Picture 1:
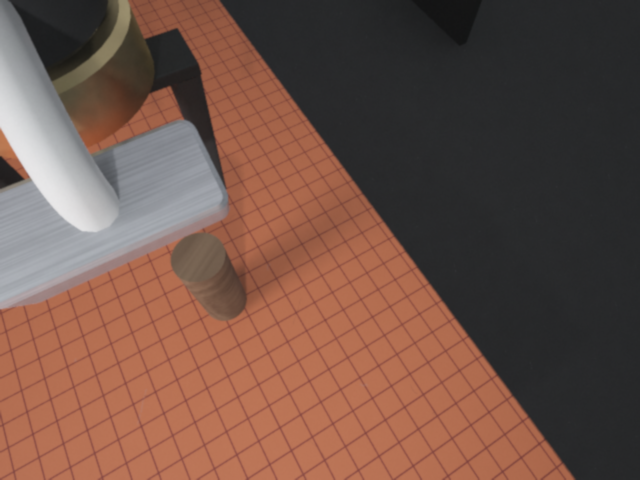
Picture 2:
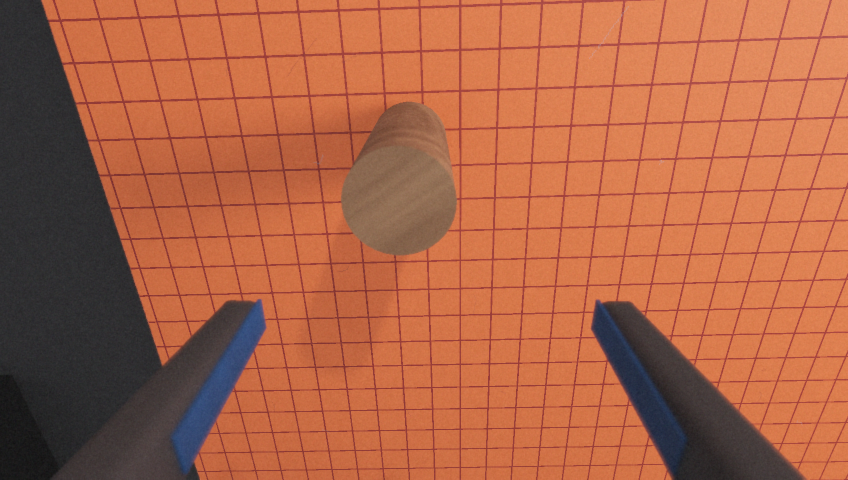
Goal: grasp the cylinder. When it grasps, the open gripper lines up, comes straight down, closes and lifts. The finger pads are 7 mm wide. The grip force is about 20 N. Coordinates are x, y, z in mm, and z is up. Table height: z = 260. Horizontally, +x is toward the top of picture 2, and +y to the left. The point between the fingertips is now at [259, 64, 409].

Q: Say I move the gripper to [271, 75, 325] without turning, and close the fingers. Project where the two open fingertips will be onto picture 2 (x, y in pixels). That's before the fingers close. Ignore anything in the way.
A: [302, 160] and [493, 160]

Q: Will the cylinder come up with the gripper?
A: Yes.
